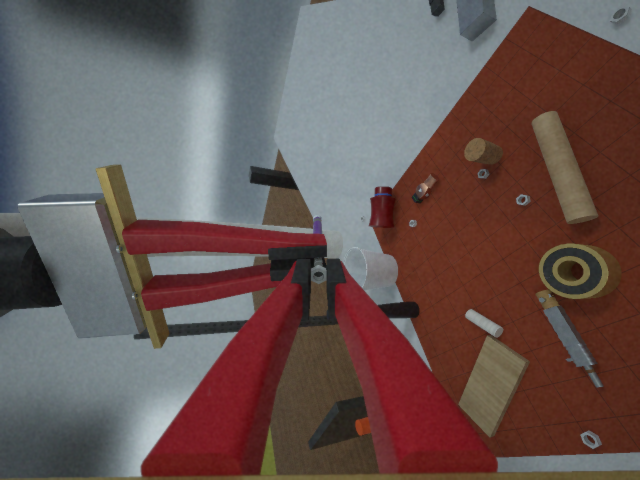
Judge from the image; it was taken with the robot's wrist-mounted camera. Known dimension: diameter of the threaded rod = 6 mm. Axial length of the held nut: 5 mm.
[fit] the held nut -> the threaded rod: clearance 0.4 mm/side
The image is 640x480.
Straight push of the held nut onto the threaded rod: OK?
Yes. It's lined up and straight, so slide it straight on.
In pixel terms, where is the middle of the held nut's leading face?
[318, 272]
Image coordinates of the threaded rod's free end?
[318, 265]
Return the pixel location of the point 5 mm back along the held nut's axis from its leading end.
[318, 276]
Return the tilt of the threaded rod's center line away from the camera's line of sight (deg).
28
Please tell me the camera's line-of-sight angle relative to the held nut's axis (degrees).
30
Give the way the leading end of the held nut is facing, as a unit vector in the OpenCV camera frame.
[-0.02, -0.39, 0.92]
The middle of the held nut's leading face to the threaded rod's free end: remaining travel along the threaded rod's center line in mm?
9.6 mm
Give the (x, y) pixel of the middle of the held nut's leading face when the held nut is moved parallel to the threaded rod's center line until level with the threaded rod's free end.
[318, 265]
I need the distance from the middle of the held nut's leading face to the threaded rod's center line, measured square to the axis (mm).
0.0
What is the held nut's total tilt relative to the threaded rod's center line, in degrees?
0
